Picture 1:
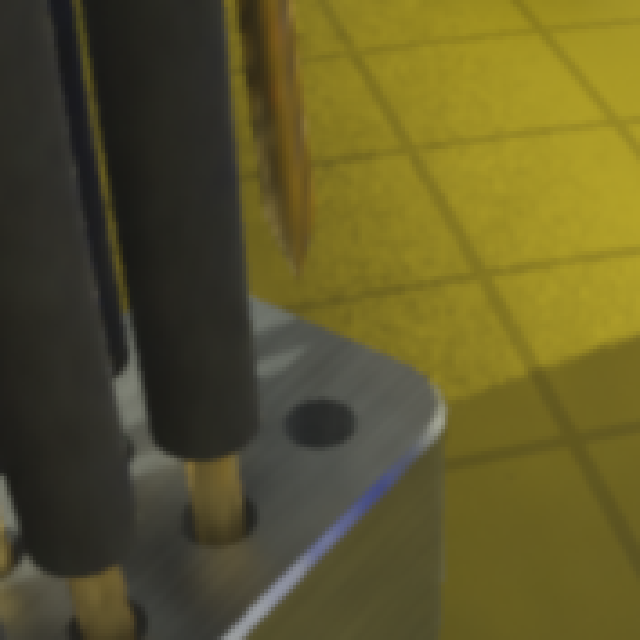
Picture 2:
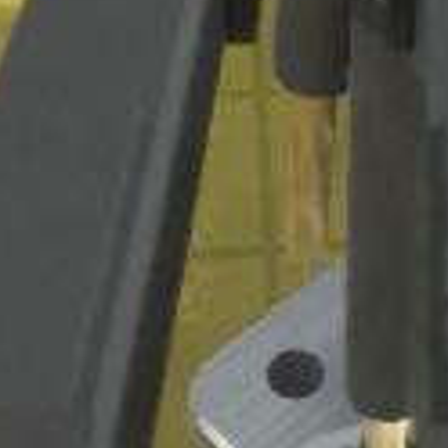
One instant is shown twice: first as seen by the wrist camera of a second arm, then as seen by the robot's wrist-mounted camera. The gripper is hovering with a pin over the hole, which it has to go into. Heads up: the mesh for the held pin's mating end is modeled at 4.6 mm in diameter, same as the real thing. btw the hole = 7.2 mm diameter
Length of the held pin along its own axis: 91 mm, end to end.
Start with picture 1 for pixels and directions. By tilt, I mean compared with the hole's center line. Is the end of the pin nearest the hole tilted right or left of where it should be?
right
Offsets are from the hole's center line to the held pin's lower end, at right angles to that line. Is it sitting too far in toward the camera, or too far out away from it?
Too far out away from it
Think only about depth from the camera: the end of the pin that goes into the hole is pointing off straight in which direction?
Toward the camera
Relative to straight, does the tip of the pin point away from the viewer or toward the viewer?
toward
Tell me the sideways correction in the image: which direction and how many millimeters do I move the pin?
Right, 1.1 mm
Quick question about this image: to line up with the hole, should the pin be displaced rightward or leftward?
It should be displaced rightward.
